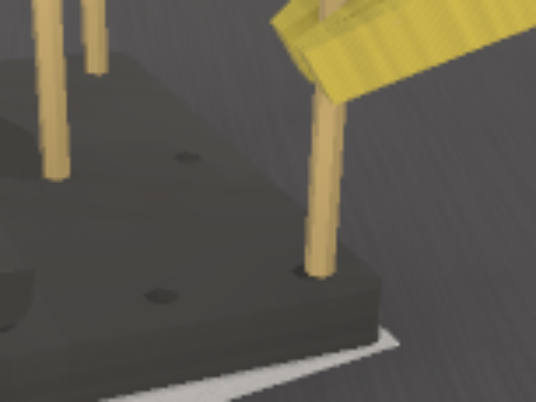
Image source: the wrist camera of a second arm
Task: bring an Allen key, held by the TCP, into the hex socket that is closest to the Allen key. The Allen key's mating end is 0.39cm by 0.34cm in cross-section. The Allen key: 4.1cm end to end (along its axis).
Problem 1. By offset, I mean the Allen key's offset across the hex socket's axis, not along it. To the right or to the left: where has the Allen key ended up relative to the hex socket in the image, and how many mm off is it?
To the right, 1.4 mm
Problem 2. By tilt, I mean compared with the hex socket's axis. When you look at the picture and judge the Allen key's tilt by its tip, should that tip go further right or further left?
The tip should go further right.
